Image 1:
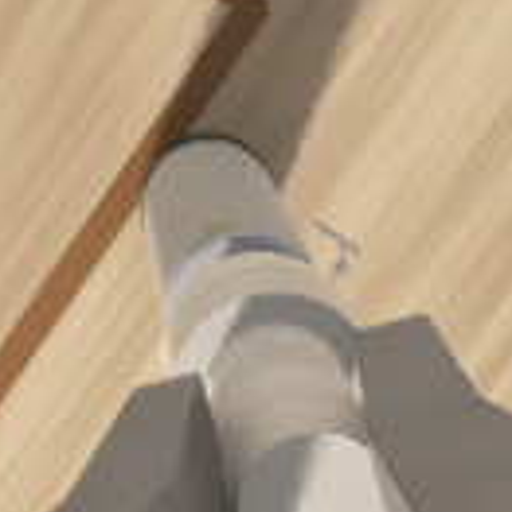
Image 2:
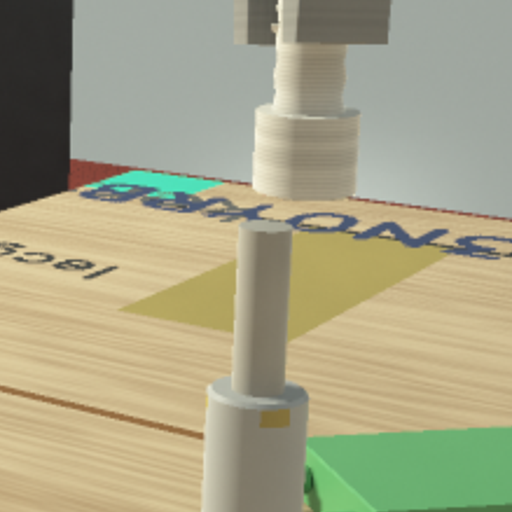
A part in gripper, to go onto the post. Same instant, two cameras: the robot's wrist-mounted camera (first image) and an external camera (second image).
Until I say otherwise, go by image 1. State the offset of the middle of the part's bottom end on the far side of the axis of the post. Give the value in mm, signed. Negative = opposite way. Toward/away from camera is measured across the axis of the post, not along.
-5.3
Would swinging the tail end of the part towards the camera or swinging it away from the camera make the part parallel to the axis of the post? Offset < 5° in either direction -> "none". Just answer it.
none
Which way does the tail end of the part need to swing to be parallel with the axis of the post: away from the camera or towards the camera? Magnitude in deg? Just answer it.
0°
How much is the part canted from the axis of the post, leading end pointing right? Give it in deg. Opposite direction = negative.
0
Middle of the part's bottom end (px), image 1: (258, 344)
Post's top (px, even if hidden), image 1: (274, 392)
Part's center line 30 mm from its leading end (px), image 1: (313, 499)
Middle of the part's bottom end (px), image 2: (303, 191)
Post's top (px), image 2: (265, 225)
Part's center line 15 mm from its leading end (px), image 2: (309, 78)
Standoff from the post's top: 4.4 mm
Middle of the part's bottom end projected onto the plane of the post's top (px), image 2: (302, 223)
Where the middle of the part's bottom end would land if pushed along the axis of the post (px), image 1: (252, 326)
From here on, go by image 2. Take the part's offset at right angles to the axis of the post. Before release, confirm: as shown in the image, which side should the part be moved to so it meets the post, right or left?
Left
